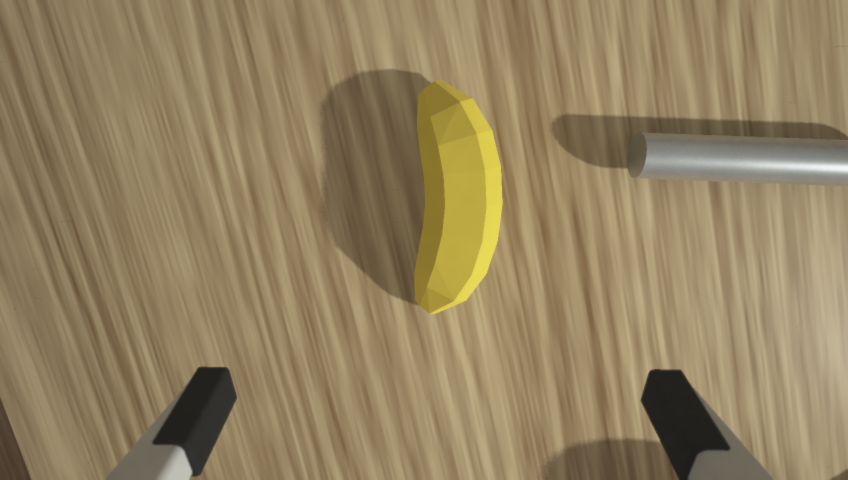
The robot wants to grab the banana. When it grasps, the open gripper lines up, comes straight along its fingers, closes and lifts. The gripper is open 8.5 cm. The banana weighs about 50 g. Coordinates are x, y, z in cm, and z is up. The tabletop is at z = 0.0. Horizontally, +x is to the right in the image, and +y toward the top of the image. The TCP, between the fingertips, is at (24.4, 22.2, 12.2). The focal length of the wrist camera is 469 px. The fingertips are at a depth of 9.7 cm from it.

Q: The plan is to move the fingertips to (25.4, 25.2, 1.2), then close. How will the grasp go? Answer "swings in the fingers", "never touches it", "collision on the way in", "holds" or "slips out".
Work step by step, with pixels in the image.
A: Open fingertips: (361, 201) and (560, 200)
Their height above the table: 1.2 cm
Way in: clear.
The fingers overlap it by 1.9 cm from their tips.
Width at the pads: 3.2 cm
Once gripped, the pads press on it head-on.
Weight: about 50 g
Center of mass: (455, 202)
The pads can hold that.
Answer: holds

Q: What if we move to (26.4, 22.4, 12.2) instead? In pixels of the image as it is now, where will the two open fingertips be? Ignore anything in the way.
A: (332, 376) and (747, 379)

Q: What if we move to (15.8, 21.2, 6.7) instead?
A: (51, 332) and (304, 333)

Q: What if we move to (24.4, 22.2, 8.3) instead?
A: (290, 322) and (584, 322)

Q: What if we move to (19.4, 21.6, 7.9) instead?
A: (137, 336) and (414, 337)
